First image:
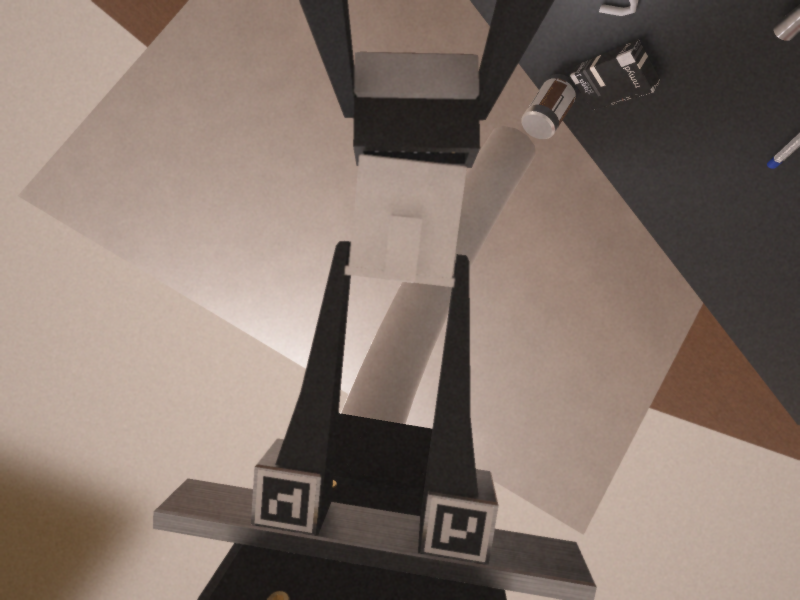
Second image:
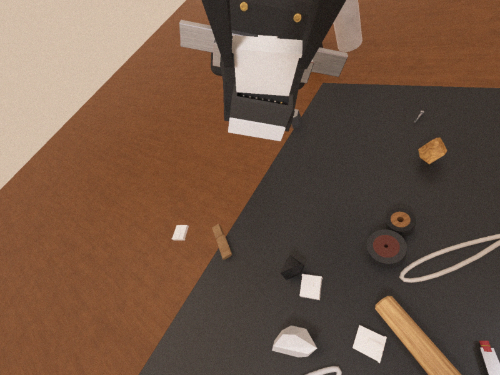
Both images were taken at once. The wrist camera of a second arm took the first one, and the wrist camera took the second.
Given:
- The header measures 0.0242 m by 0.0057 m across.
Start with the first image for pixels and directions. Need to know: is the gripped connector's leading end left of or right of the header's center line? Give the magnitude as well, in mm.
left, 0.6 mm
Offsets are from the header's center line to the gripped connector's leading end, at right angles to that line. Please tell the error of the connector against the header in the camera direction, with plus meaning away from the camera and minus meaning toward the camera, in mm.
-2.3 mm
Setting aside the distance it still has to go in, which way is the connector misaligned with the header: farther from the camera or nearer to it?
Nearer
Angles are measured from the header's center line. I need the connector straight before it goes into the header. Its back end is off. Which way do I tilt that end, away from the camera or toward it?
Toward the camera.
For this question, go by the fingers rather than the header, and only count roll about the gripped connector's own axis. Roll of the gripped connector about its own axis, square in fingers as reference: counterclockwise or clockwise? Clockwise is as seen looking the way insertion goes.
clockwise
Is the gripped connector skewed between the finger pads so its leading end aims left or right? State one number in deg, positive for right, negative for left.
0
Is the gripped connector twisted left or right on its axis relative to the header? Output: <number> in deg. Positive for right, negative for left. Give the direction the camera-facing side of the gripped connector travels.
-2
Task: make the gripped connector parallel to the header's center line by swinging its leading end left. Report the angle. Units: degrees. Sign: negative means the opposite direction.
7
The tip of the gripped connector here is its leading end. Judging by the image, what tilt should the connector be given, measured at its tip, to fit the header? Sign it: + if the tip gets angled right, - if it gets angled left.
-7°
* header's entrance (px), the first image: [415, 157]
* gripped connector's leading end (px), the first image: [413, 162]
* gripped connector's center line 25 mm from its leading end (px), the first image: [400, 270]
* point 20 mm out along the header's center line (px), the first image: [415, 240]
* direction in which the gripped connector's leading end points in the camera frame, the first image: [0.11, -0.98, -0.16]
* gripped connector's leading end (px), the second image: [262, 89]
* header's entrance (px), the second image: [263, 96]
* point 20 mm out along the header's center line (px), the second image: [272, 57]
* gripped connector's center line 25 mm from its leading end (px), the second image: [266, 48]
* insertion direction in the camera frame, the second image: [-0.14, 0.49, 0.86]
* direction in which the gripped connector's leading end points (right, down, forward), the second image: [-0.01, 0.23, 0.97]
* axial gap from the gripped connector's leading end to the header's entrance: 2.2 mm
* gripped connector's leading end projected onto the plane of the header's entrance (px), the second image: [262, 93]
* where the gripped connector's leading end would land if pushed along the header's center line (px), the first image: [413, 153]
